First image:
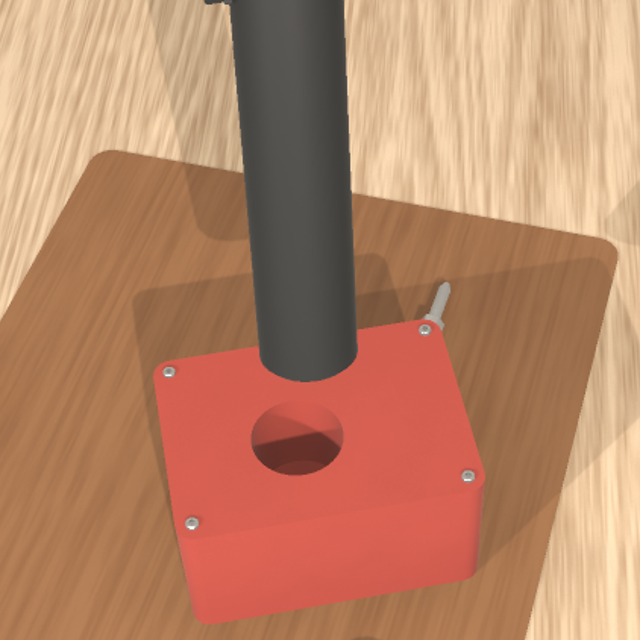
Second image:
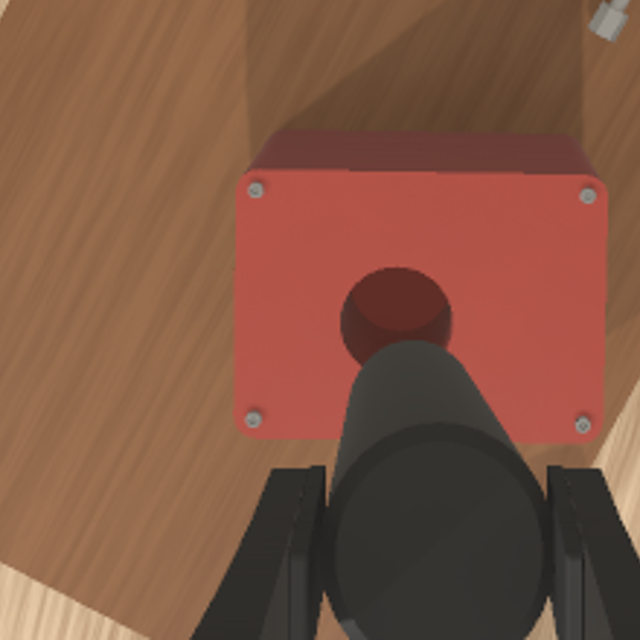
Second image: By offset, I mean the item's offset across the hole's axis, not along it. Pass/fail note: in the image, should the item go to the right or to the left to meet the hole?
To the left
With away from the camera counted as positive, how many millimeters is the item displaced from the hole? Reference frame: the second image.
3 mm
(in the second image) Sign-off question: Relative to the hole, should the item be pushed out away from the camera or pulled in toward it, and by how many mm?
In toward the camera, 3 mm
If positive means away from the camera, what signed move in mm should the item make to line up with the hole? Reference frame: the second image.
-3 mm
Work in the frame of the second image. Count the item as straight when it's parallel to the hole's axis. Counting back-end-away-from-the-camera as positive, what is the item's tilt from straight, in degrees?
-16.5 degrees
